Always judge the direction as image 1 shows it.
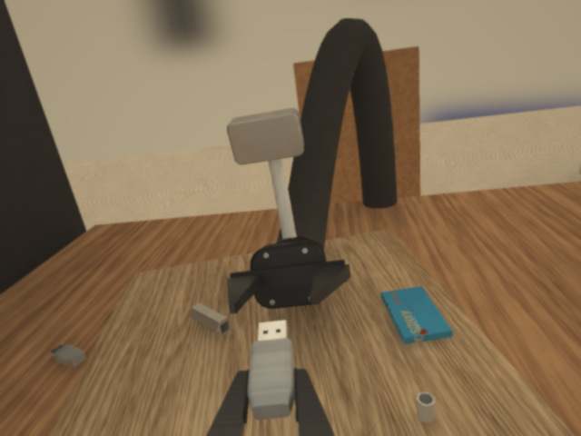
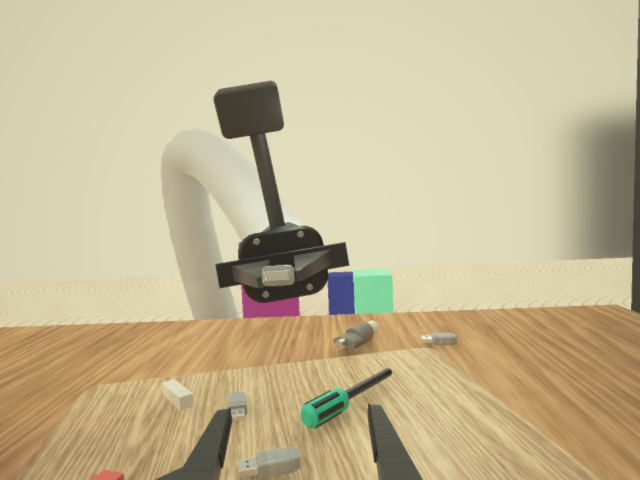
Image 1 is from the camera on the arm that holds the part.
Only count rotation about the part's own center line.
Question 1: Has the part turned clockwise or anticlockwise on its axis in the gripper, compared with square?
anticlockwise
